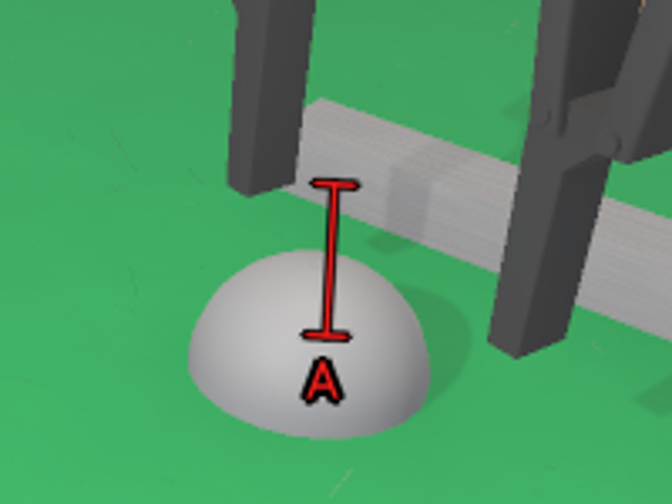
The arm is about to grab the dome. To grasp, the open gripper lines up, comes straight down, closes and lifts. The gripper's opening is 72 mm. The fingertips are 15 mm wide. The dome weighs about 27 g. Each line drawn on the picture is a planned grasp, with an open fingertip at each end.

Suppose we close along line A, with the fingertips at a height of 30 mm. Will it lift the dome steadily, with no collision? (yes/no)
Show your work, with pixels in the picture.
Open fingertips: (326, 335) and (334, 184)
Way in: clear.
Between the pads: nothing. They close 2 mm short of it.
Answer: no
